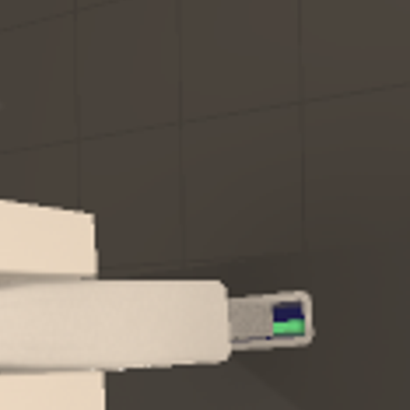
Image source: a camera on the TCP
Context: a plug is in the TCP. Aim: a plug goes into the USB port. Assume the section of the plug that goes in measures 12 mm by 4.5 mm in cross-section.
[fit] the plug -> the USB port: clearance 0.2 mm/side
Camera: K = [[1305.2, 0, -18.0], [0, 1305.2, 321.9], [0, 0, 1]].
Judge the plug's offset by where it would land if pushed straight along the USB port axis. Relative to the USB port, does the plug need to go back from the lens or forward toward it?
Forward toward the lens, 3.2 mm.

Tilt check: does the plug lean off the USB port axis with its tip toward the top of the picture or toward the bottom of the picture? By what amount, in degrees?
1° up

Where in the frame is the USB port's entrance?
(264, 321)

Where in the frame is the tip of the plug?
(235, 323)

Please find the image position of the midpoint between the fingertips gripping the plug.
(29, 330)

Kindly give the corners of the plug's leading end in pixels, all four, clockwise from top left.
(197, 310), (272, 302), (275, 336), (200, 343)

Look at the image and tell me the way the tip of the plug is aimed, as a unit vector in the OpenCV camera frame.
[0.70, -0.02, 0.71]

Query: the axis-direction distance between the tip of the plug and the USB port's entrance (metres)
0.0022

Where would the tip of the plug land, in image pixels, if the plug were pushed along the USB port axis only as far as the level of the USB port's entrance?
(245, 323)
